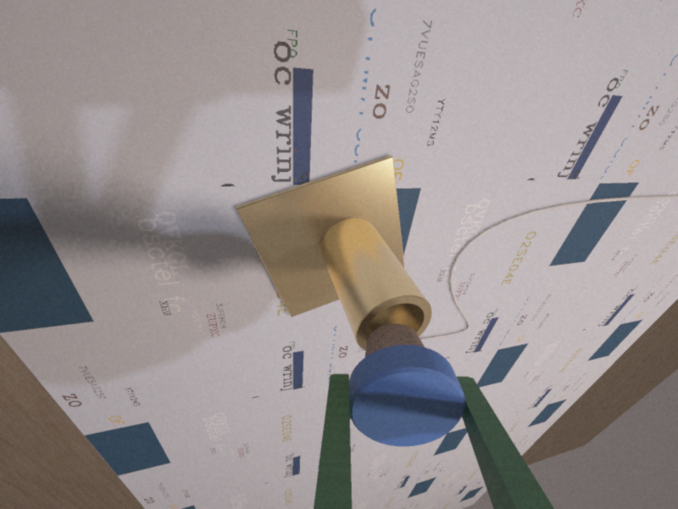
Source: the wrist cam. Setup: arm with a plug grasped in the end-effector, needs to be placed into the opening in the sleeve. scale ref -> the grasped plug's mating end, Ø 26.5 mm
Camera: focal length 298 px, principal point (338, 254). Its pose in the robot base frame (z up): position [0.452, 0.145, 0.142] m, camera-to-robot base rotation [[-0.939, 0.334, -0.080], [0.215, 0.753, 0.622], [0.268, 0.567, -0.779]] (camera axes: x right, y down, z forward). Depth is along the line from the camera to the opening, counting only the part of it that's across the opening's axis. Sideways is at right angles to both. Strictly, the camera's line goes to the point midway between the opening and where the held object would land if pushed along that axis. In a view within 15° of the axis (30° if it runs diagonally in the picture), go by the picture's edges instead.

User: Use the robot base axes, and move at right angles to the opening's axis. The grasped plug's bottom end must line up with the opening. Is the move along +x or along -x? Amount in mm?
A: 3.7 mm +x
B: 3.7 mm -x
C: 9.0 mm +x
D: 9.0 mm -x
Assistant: B
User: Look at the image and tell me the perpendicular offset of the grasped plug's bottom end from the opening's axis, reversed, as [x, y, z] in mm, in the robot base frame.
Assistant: [-3.7, -2.8, 0.0]
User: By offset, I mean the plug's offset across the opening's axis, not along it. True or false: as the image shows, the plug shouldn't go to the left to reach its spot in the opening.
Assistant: True
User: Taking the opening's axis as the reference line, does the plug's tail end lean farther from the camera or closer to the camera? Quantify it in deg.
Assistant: Closer, 16 degrees
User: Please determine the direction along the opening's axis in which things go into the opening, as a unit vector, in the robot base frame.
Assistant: [0.00, 0.00, -1.00]
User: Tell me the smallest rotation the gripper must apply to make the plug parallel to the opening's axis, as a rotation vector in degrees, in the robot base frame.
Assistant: [-14, -13, 0]
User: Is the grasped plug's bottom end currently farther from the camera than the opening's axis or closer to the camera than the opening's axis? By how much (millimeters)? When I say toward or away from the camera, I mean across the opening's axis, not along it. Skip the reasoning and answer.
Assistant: Farther, 2.1 mm
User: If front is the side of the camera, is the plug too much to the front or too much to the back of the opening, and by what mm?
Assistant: Too much to the back, 2.1 mm.
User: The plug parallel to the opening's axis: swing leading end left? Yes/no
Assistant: Yes
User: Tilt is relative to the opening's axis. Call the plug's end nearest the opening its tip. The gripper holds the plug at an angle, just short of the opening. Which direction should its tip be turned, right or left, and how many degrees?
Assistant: Left, 11 degrees
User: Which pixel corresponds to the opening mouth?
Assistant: (394, 326)
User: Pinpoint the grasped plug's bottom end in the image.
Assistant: (393, 344)
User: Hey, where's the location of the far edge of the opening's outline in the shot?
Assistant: (402, 342)
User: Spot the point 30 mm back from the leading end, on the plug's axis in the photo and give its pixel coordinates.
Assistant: (406, 410)
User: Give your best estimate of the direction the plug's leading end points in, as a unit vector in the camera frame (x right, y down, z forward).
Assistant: [0.02, -0.43, 0.90]
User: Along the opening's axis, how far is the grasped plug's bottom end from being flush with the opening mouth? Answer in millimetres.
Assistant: 5.8 mm
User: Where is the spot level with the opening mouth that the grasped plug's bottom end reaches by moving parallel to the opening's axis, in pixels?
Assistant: (387, 333)
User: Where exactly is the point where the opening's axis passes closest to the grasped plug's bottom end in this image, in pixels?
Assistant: (400, 337)
